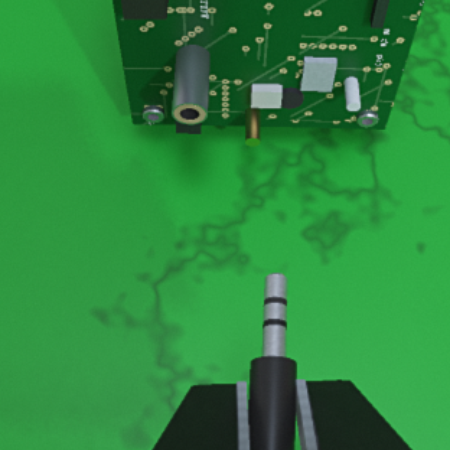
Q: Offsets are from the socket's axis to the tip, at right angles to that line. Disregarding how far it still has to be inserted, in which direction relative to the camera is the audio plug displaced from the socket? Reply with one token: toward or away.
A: toward
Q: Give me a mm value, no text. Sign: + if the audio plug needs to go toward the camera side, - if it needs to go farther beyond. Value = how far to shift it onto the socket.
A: -13
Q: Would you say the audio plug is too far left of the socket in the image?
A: No
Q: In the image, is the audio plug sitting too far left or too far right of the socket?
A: Right
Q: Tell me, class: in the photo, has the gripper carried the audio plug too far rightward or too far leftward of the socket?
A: It has carried it too far rightward.
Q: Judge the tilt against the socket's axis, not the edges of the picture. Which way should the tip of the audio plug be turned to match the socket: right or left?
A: Left
